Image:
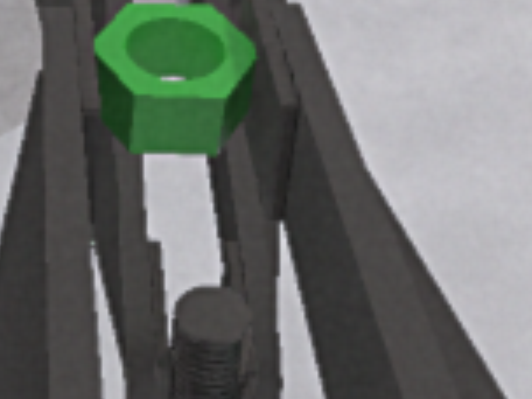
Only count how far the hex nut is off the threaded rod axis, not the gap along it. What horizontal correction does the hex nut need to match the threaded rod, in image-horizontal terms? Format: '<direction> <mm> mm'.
right 7.1 mm

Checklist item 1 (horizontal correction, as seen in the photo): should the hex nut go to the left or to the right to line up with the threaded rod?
Right

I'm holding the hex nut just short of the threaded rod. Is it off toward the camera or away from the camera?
It's off away from the camera.
